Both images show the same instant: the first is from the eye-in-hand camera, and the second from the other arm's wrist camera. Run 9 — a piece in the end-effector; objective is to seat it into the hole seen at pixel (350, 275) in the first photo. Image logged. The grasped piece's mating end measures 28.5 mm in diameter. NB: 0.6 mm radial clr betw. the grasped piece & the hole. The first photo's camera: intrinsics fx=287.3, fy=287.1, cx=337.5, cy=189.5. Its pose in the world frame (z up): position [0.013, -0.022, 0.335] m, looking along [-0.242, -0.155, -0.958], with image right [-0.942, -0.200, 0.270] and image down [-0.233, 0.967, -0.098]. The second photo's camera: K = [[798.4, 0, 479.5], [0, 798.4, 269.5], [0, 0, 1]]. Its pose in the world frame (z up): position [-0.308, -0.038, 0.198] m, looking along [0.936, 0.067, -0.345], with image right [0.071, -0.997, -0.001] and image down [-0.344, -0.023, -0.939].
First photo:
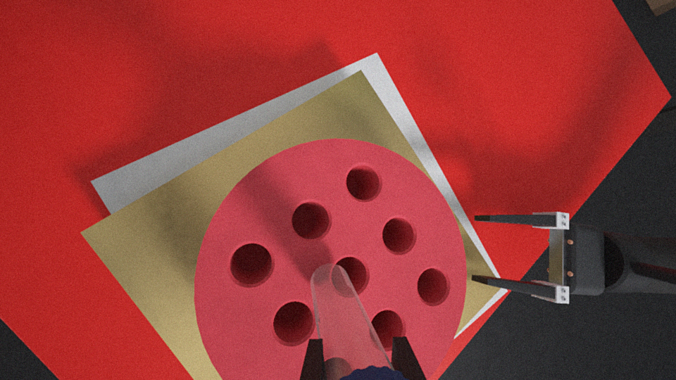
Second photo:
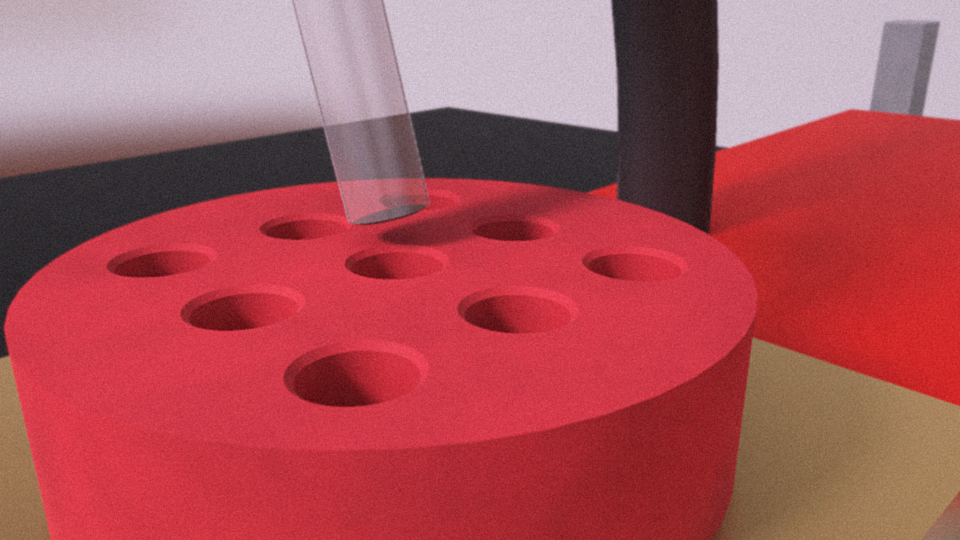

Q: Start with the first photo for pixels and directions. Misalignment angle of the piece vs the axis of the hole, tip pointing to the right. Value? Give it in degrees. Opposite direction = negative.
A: 6.5

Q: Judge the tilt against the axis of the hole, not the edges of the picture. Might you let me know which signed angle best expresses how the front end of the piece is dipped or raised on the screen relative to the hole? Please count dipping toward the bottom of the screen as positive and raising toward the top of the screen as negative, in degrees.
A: -10.9°

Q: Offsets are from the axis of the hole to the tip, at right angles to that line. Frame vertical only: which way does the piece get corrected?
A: Toward the top

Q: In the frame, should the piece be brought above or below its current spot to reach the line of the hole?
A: Above
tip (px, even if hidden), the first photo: (329, 281)
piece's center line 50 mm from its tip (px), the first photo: (340, 317)
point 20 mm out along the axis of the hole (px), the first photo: (358, 281)
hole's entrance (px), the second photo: (397, 261)
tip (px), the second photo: (389, 214)
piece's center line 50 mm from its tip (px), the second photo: (353, 66)
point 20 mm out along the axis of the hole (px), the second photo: (394, 201)
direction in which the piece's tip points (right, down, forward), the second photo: [0.20, 0.94, 0.26]
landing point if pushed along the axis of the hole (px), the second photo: (390, 242)
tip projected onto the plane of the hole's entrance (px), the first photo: (326, 279)

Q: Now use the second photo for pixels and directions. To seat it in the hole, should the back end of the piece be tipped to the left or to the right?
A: right

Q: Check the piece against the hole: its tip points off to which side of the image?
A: Right

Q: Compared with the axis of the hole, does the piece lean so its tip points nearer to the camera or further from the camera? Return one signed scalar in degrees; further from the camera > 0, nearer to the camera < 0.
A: -6.4

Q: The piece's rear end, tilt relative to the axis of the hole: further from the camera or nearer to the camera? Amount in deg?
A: further, 6.4°

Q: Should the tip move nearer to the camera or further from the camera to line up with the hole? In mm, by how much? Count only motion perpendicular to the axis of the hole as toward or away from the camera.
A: nearer, 19 mm

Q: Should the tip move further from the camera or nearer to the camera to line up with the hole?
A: nearer
